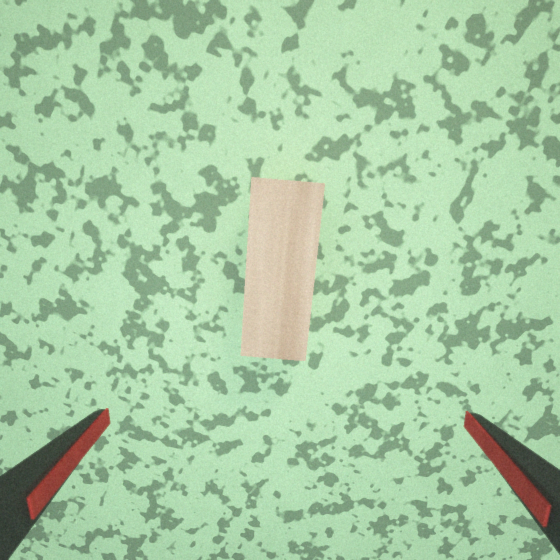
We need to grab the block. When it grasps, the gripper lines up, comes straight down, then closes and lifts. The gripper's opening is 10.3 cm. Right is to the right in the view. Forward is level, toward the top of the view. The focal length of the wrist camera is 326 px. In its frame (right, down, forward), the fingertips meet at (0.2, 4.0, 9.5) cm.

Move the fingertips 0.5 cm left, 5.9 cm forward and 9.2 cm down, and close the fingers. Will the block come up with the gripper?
Yes.
